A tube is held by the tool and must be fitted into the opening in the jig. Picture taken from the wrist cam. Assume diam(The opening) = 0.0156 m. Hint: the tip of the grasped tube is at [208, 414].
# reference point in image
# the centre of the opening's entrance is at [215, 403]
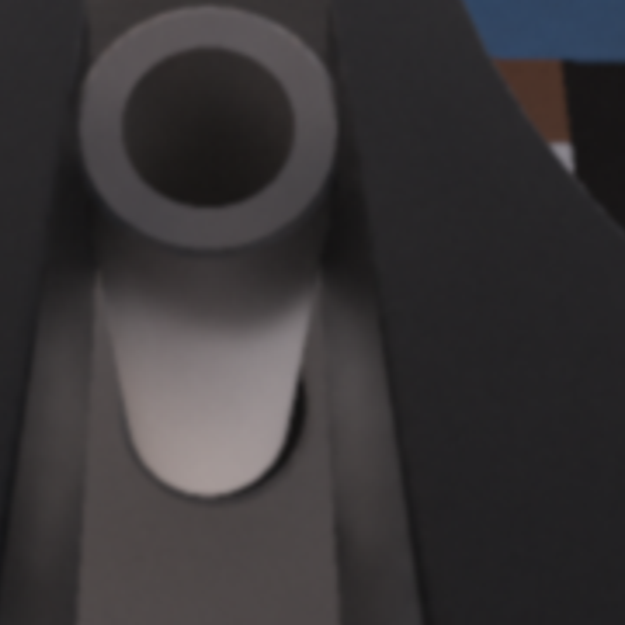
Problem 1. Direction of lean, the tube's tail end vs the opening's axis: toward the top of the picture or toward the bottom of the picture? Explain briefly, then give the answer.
Tip at [208, 414]
50 mm back along its center line: [208, 206]
If it were straight, that would be at [72, 372]
The difference has a component of 167.1 px toward the top of the picture
At about 19.24 px/mm, that's 167.1 / 19.24 = 8.7 mm
Its tail end leans asin(8.7 / 50) = 10° that way, so its tip points toward the bottom of the picture
Answer: Up

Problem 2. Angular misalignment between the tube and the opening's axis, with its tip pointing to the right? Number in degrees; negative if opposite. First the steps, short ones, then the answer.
Tip at [208, 414]
50 mm back along its center line: [208, 206]
If it were straight, that would be at [72, 372]
The difference has a component of 130.1 px to the right
At about 18.94 px/mm, that's 130.1 / 18.94 = 6.9 mm
Its tail end leans asin(6.9 / 50) = 8° that way, so its tip points to the left
Answer: -8

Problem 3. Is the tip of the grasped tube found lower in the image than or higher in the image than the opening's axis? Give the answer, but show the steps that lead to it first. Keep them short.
Tip at [208, 414], opening at [215, 403]
Gap along the axis ≈ 9.0 mm
Pushed straight in, it lands at [222, 418]
Its miss has a component of 14.8 px toward the bottom of the picture
Scale that way ≈ 11.9 px/mm
Offset = 14.8 / 11.9 = 1.2 mm
Answer: Lower
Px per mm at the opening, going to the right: 11.6
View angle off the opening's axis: 8°
